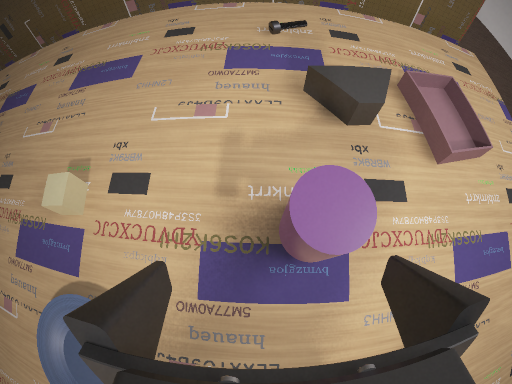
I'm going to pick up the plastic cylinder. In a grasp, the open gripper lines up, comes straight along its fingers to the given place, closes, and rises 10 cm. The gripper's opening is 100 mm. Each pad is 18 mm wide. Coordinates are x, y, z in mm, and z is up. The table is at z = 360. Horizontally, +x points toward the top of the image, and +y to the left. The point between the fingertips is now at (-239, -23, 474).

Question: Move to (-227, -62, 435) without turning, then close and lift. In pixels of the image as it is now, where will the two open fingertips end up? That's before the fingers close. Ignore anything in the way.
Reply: (255, 259) and (403, 250)

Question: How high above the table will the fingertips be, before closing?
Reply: 75 mm

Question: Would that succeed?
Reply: No

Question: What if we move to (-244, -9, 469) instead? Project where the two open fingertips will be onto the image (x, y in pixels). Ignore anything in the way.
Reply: (145, 285) and (355, 285)

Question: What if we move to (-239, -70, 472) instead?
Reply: (273, 279) and (450, 259)

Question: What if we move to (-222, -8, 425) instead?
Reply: (175, 250) and (327, 250)

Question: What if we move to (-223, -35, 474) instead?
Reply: (195, 242) and (401, 235)

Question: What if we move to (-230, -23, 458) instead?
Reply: (180, 259) and (369, 255)

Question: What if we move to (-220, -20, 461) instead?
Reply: (174, 239) and (366, 236)

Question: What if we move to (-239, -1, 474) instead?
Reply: (127, 271) and (342, 274)

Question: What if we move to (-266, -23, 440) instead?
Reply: (188, 322) and (358, 317)
